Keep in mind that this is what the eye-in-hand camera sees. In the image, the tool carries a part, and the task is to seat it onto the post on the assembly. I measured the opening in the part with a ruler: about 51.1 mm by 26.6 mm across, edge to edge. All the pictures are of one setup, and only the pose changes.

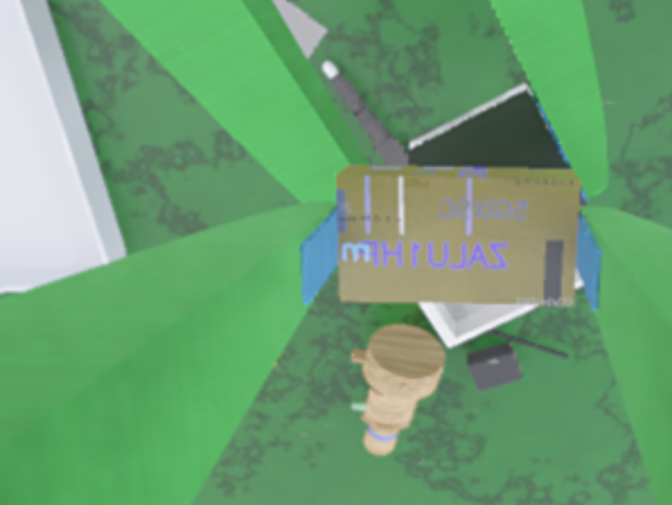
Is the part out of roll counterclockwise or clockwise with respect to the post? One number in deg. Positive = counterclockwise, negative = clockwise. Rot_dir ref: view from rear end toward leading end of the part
-28
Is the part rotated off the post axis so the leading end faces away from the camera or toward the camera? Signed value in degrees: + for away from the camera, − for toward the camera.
10
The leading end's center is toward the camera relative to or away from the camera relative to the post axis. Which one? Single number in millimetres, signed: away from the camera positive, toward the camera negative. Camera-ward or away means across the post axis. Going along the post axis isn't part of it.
-19.9
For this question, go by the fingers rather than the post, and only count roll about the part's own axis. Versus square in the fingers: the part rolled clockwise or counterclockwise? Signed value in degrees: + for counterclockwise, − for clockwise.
0
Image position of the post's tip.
(507, 276)

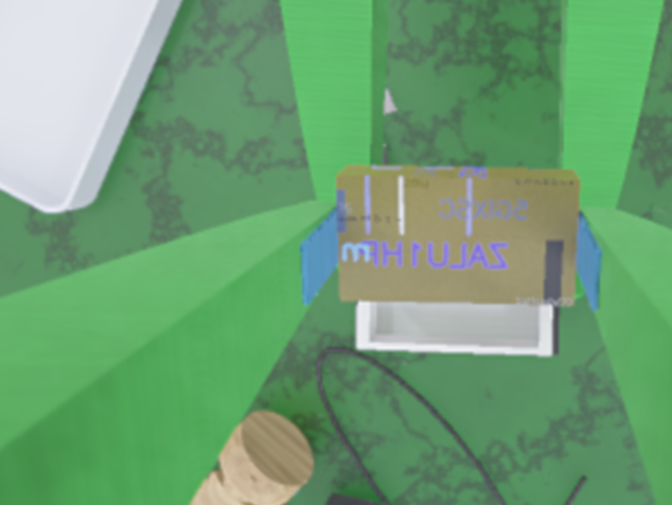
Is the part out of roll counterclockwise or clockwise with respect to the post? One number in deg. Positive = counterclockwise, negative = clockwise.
0
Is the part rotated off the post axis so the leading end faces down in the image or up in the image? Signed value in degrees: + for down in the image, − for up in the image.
-11
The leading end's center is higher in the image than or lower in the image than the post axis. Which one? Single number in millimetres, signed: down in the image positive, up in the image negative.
-19.9
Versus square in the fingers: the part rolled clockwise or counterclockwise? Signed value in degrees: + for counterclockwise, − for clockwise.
0
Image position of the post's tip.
(454, 302)

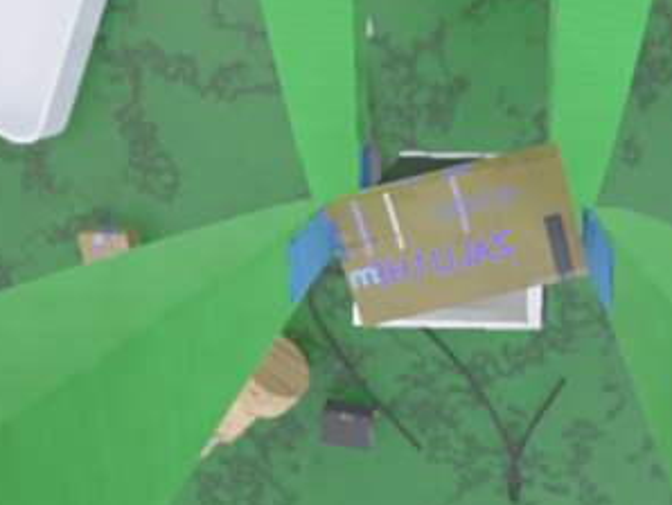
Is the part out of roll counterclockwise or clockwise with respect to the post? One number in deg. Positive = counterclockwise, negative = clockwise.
16
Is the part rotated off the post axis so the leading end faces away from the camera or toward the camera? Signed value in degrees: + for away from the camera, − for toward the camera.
0
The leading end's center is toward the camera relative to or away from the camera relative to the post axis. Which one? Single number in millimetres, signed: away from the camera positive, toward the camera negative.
-17.6
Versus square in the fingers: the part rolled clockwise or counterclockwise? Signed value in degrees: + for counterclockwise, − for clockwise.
16
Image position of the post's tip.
(447, 282)
